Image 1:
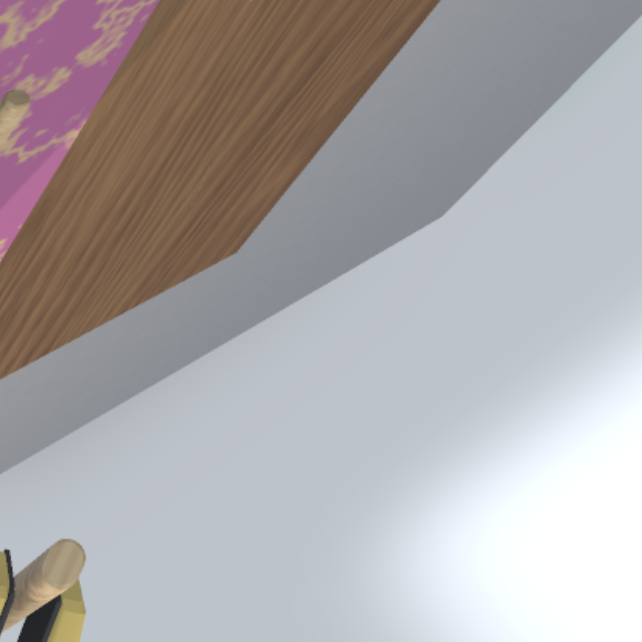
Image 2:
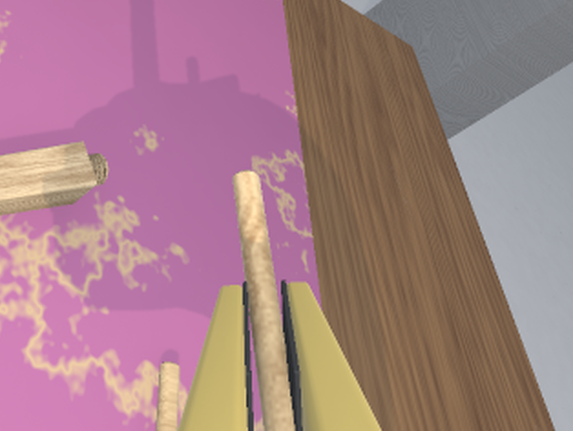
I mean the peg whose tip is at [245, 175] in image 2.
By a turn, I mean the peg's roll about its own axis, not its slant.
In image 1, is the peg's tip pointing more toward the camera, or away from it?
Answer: toward
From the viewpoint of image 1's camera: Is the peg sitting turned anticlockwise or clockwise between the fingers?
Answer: clockwise
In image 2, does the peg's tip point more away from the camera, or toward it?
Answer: away
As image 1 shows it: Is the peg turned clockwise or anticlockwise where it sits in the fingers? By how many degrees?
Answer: clockwise, 17.1°
